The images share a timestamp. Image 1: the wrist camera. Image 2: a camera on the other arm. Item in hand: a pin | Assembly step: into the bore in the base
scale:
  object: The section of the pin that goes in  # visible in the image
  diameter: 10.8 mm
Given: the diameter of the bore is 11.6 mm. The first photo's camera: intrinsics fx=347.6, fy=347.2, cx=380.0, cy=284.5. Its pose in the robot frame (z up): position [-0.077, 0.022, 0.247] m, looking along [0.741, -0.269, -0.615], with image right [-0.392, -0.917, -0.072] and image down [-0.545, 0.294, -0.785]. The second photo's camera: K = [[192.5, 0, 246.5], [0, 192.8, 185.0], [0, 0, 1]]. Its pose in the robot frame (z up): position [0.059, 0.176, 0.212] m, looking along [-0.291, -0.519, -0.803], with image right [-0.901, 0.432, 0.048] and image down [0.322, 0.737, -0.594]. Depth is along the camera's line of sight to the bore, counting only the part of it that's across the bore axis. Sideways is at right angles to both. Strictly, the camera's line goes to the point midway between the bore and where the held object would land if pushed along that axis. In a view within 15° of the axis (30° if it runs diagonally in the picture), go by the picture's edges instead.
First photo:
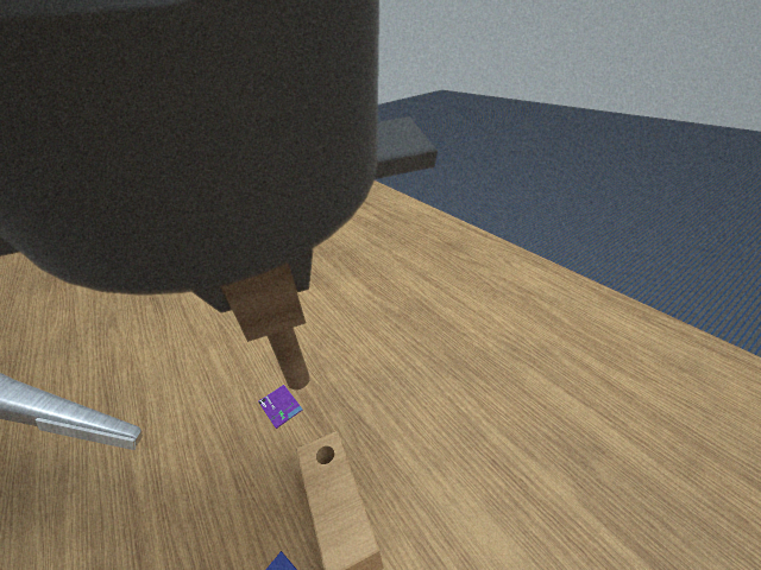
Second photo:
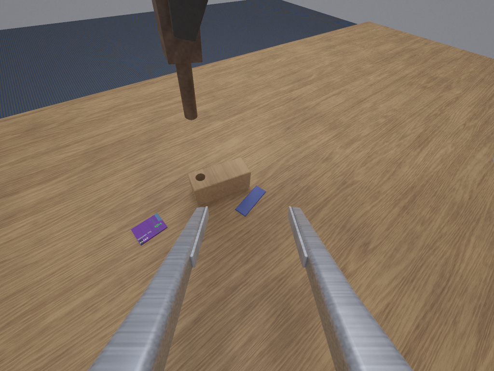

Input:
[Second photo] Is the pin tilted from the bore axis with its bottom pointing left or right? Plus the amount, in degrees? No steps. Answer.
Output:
left, 3.0°
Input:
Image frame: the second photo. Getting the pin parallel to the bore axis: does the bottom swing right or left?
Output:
right
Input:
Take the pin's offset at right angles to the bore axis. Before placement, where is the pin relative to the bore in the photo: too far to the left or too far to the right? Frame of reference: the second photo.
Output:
It's too far to the right.
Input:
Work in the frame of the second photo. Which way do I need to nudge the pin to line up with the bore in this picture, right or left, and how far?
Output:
Left, 4.0 mm
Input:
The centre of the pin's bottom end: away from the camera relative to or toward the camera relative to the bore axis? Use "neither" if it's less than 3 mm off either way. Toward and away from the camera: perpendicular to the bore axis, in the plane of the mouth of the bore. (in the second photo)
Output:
neither
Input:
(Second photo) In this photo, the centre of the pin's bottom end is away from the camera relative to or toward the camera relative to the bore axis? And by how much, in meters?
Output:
away, 0.0006 m
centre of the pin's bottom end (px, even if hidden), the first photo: (299, 381)
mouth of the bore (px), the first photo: (325, 454)
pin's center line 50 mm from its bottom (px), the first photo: (270, 307)
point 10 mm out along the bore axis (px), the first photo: (322, 447)
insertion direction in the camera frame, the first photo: [0.07, 0.79, 0.62]
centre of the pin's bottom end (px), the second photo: (191, 117)
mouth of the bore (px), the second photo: (200, 177)
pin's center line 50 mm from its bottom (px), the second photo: (181, 50)
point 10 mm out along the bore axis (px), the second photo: (199, 171)
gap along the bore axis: 0.0795 m
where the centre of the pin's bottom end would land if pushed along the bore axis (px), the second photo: (203, 176)
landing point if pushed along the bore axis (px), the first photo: (327, 460)
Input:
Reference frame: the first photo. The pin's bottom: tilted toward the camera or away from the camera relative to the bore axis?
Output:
away
